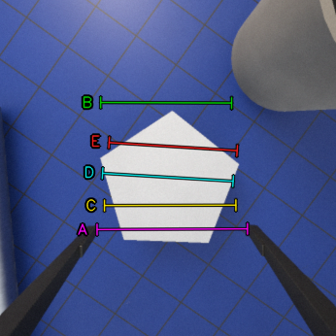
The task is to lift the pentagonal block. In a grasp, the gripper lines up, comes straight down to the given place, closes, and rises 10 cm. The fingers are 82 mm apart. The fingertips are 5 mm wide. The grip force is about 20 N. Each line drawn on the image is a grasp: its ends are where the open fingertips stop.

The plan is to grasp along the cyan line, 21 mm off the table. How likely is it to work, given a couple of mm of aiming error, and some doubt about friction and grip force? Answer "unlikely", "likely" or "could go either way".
likely
